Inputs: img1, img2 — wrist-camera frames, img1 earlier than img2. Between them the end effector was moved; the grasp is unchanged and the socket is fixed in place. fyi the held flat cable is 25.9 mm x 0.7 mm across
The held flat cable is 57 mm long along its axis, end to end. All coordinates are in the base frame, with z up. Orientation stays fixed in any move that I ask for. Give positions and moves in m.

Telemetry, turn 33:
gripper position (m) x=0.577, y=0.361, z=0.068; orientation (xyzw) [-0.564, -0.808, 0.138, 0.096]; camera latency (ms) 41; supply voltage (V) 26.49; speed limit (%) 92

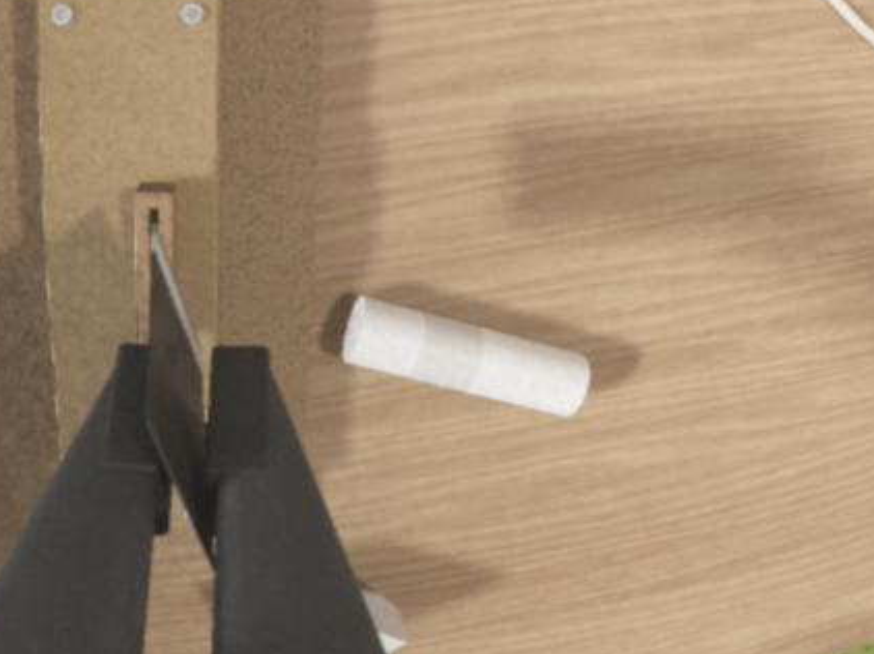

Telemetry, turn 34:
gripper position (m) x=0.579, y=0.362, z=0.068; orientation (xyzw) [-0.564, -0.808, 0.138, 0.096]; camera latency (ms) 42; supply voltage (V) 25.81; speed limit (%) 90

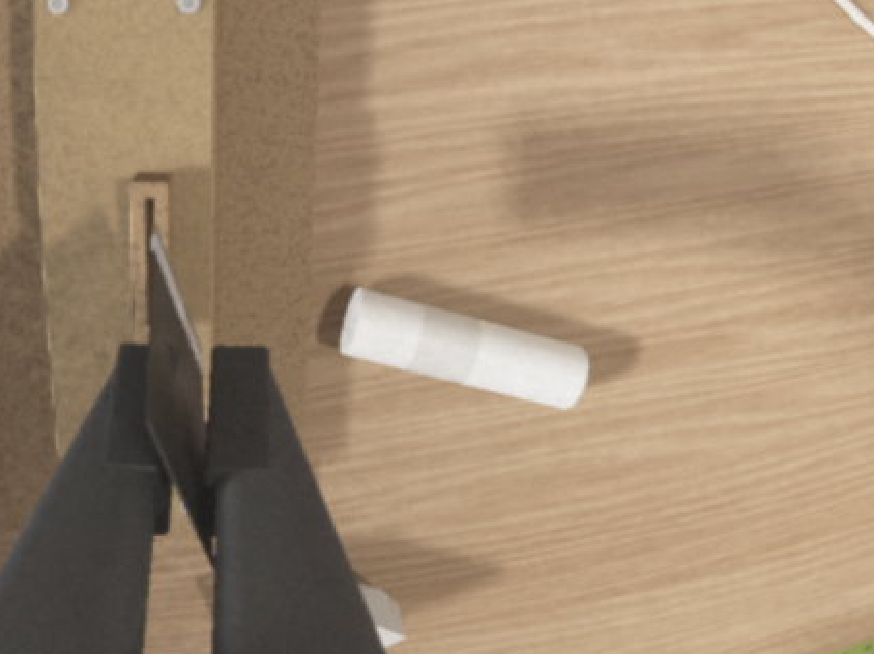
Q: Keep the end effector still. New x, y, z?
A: x=0.579, y=0.362, z=0.068

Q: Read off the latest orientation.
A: [-0.564, -0.808, 0.138, 0.096]

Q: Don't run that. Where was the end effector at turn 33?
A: x=0.577, y=0.361, z=0.068
